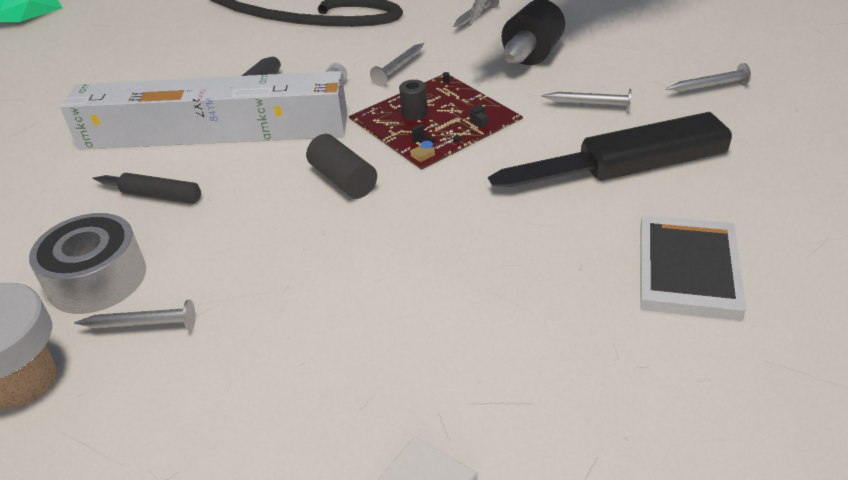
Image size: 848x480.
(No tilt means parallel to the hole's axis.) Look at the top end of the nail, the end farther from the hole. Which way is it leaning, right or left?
Right

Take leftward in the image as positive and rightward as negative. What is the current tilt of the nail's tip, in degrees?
25°

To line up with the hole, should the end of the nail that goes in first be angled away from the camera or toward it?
away

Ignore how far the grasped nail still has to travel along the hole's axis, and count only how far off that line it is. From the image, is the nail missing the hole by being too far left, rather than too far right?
No

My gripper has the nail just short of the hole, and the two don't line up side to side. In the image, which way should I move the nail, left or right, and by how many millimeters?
Left, 29.9 mm

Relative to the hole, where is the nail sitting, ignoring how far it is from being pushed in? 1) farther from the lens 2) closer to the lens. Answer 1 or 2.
1

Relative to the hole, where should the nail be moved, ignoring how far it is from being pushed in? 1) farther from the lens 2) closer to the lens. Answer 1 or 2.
2

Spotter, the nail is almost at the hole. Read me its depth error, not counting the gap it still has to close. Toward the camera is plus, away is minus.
-17.7 mm
